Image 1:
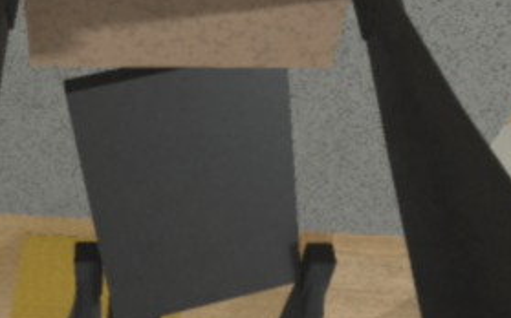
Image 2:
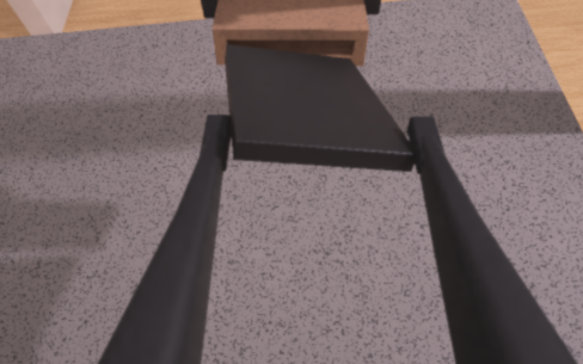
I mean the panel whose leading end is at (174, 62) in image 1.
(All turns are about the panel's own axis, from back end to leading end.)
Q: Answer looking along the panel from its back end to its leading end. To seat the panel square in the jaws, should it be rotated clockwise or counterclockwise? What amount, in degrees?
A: 10° counterclockwise
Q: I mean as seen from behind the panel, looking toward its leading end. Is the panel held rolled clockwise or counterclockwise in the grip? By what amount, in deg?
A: 10° clockwise
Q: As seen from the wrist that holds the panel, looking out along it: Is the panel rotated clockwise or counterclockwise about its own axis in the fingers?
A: clockwise
